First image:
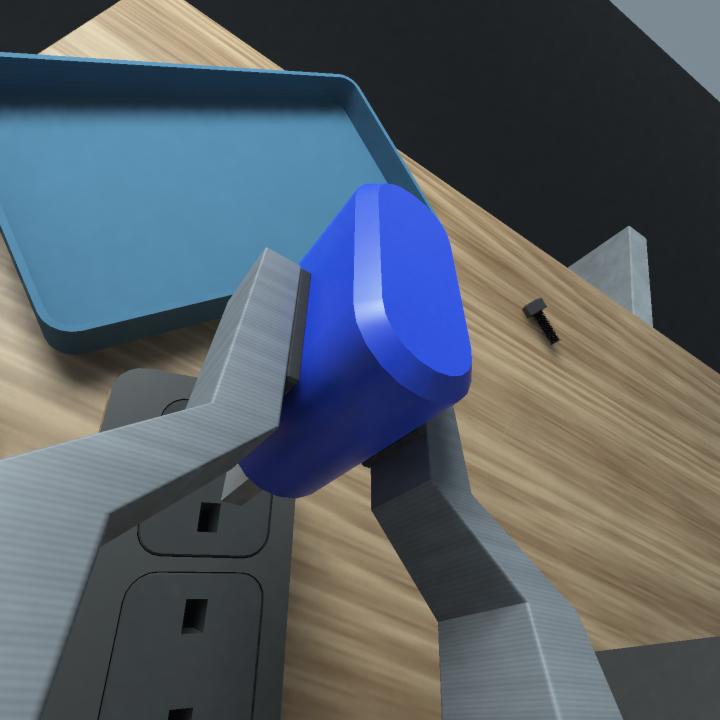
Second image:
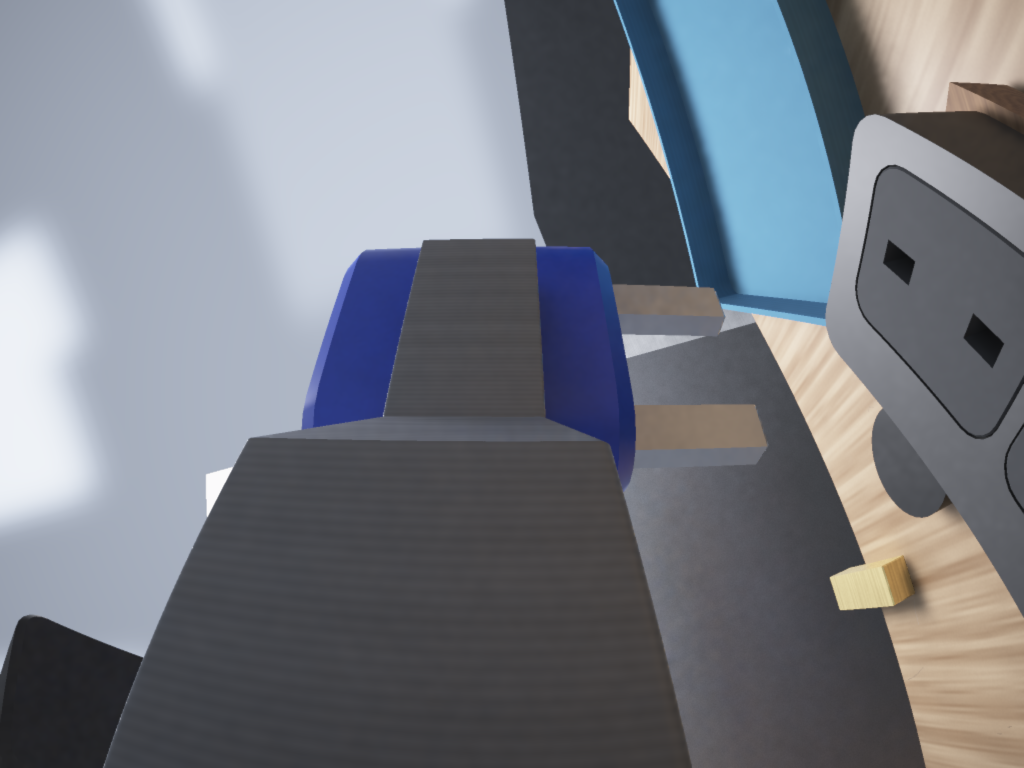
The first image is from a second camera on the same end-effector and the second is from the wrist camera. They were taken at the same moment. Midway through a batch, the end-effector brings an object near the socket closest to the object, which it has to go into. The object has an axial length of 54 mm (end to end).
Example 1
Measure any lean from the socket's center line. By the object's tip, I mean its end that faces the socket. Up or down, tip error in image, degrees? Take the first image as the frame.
Down 11°

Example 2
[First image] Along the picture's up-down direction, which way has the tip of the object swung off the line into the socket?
Downward

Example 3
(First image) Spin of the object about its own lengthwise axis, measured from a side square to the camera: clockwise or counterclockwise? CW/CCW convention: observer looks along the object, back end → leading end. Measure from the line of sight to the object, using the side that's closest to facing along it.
Counterclockwise

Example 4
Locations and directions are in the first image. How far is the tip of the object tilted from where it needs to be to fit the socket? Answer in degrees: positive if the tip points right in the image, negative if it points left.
-11°

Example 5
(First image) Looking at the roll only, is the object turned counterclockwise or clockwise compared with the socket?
Clockwise

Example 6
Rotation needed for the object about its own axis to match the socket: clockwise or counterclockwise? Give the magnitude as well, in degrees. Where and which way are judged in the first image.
7° counterclockwise

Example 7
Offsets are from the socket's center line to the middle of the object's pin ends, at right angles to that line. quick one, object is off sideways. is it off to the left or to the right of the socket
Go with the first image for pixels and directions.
to the left

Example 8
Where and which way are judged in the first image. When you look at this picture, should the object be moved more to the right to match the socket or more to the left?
right
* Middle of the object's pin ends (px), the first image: (243, 436)
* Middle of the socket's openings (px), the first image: (215, 475)
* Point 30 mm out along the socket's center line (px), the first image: (239, 450)
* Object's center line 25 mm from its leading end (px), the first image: (306, 375)
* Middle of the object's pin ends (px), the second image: (737, 367)
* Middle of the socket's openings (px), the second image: (939, 298)
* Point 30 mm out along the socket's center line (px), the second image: (801, 341)
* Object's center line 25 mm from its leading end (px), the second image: (556, 366)
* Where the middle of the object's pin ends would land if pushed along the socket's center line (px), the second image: (936, 305)
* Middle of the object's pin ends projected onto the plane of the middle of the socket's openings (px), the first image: (209, 474)

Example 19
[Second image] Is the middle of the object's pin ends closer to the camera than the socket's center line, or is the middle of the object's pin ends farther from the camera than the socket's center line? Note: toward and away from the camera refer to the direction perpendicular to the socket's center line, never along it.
Farther

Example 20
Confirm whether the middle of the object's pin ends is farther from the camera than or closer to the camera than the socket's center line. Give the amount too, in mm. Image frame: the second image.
1 mm farther
